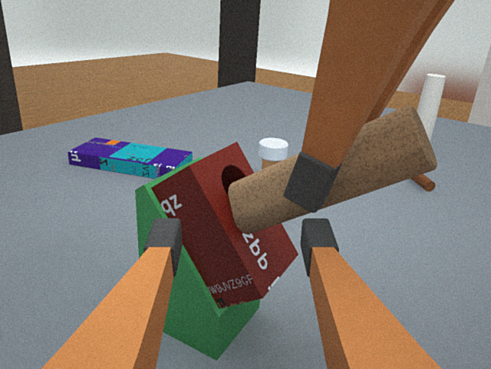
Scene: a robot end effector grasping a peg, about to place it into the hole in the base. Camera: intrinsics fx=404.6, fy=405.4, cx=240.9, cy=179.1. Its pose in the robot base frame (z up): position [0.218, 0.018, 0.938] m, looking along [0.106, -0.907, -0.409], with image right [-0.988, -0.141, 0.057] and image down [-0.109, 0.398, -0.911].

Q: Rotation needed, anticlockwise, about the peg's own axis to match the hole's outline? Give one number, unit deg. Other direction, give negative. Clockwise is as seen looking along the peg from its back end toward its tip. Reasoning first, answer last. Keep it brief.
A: Across its tip, its midline runs from (234, 185) to (245, 232)
Matched to the hole, that would run from (229, 186) to (251, 230)
So it's rolled about 24° clockwise
Final answer: 24
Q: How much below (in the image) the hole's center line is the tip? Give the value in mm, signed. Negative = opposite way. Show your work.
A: Tip at (240, 208), hole at (241, 192)
Gap along the axis ≈ 0.7 mm
Pushed straight in, it lands at (239, 209)
Its miss has a component of 14.4 px toward the bottom of the picture
Scale that way ≈ 2.5 px/mm
Offset = 14.4 / 2.5 = 5.8 mm
Final answer: 5.8
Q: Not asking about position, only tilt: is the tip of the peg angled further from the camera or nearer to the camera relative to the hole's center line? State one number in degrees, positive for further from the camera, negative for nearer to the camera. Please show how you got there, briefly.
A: Tip at (240, 208)
50 mm back along its center line: (357, 162)
If it were straight, that would be at (352, 159)
The difference has a component of 4.6 px further from the camera
At about 1.16 px/mm, that's 4.6 / 1.16 = 4.0 mm
Its back end leans asin(4.0 / 50) = 5° that way, so its tip points nearer to the camera
Final answer: -5
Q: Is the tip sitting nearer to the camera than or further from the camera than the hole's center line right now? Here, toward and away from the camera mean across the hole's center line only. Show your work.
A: Tip at (240, 208), hole at (241, 192)
Gap along the axis ≈ 0.7 mm
Pushed straight in, it lands at (239, 209)
Its miss has a component of 8.9 px nearer to the camera
Scale that way ≈ 1.54 px/mm
Offset = 8.9 / 1.54 = 5.8 mm
Final answer: Nearer
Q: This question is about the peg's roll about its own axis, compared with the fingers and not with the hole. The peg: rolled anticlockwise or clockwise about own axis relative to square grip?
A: Clockwise
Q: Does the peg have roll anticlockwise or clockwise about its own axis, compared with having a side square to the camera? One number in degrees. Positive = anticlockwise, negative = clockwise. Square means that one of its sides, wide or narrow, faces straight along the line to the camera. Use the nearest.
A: -14
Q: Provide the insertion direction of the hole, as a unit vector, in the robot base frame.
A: [0.74, -0.30, -0.61]
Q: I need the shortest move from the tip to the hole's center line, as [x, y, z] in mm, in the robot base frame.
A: [0.4, -7.2, 3.9]
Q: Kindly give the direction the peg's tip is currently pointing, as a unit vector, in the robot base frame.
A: [0.78, -0.24, -0.57]
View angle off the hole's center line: 53°
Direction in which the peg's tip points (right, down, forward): [-0.77, 0.34, 0.53]
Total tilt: 5°
